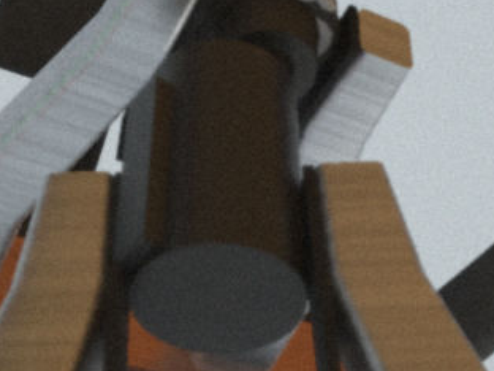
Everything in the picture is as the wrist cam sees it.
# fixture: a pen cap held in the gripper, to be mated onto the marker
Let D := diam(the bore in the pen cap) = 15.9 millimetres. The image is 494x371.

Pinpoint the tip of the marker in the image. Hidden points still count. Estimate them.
[268, 95]
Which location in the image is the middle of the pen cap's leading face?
[221, 97]
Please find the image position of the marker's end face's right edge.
[285, 95]
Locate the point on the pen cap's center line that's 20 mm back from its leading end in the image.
[219, 212]
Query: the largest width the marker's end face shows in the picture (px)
34
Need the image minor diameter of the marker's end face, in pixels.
26
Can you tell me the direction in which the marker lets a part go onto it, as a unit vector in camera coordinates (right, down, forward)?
[0.01, -0.72, 0.69]
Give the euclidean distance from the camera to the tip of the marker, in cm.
13.3 cm
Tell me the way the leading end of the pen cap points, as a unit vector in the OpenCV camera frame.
[0.01, -0.74, 0.67]
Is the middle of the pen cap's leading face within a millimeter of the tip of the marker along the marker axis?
yes
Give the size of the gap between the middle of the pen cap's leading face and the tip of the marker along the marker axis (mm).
0.4
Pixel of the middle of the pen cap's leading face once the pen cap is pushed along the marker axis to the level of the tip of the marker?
[221, 95]
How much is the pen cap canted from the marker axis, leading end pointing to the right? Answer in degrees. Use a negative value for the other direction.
0
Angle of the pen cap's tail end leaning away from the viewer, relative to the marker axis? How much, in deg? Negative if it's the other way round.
2
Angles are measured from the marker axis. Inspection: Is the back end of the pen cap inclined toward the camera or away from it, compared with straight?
The back end is inclined 2° away from the camera.
